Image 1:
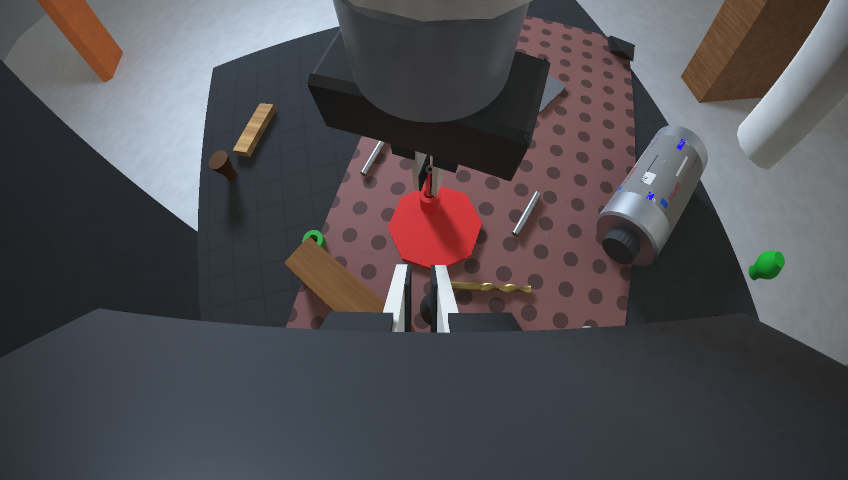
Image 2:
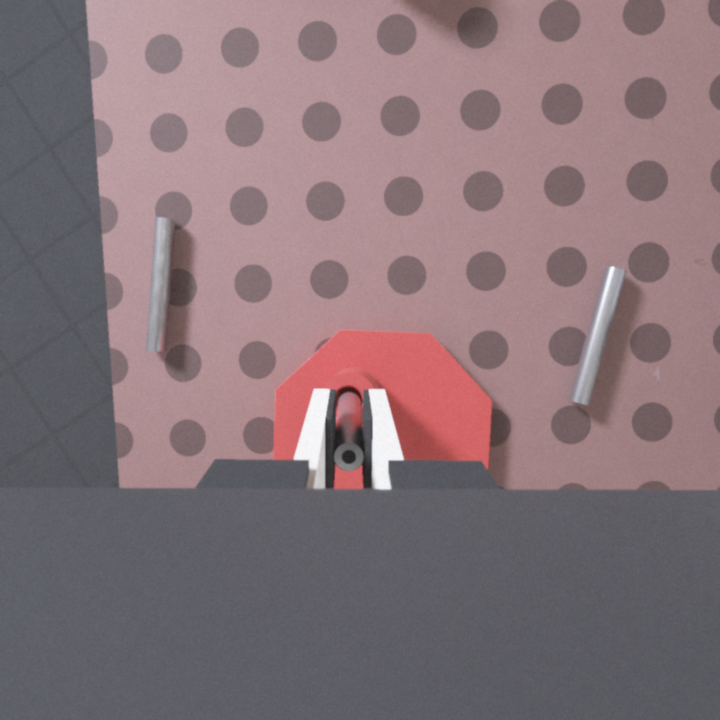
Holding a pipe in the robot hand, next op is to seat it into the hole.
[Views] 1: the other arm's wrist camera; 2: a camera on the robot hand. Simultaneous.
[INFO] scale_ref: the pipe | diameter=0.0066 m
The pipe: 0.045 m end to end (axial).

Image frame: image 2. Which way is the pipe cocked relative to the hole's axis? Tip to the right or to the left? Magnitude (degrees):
5 degrees left
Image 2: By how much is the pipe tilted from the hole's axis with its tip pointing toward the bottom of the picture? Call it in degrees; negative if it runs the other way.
-7
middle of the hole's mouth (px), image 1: (429, 193)
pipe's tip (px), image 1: (429, 192)
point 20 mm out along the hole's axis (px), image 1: (428, 180)
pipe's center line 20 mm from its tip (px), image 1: (429, 183)
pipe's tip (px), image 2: (349, 403)
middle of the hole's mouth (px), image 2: (348, 400)
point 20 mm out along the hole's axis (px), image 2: (341, 410)
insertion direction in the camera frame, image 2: [0.07, -0.05, 1.00]
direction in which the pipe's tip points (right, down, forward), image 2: [-0.02, -0.17, 0.98]
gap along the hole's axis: 2.4 mm
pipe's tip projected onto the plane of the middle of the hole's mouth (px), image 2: (349, 402)
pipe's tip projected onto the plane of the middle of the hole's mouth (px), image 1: (429, 194)
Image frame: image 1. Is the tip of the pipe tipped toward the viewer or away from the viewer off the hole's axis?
away
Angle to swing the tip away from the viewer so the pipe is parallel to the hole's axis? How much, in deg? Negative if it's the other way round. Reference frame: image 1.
-8
